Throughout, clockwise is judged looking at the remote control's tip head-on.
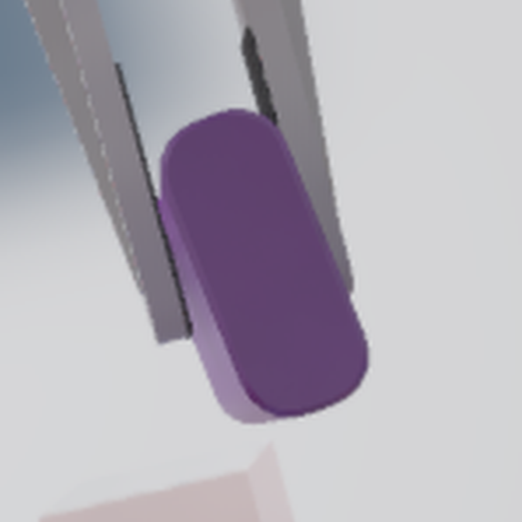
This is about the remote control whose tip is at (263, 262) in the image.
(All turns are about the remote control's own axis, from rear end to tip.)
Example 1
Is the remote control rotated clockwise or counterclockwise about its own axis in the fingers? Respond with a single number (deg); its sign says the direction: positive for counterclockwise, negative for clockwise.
6
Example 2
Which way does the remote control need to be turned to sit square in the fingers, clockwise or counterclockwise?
Clockwise
